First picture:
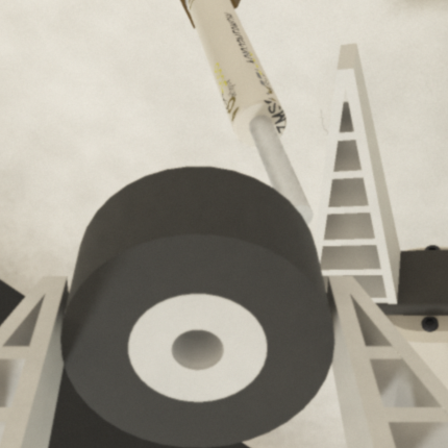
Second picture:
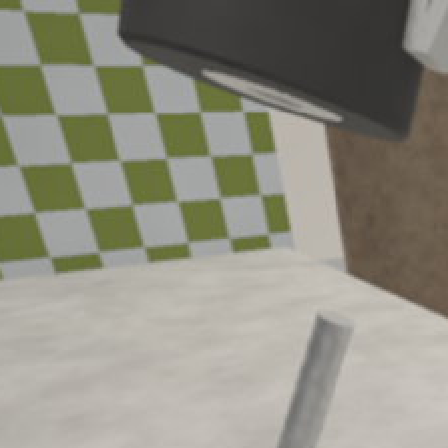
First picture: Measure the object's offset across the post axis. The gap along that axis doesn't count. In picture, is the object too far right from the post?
No
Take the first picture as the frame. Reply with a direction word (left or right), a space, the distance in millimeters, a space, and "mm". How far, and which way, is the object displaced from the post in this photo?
left 21.6 mm
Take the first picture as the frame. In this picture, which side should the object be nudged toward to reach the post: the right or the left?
It should be nudged toward the right.
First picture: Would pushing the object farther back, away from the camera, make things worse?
No
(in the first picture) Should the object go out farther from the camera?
Yes
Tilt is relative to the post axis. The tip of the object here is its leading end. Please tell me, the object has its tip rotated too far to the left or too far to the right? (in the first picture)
Too far to the right.
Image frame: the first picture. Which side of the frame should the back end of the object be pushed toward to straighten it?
Right
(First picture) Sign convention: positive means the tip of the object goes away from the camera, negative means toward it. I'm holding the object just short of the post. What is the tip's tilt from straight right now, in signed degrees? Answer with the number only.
6.8
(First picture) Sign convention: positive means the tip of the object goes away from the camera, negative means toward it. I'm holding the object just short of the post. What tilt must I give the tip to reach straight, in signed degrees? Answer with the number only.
-6.8
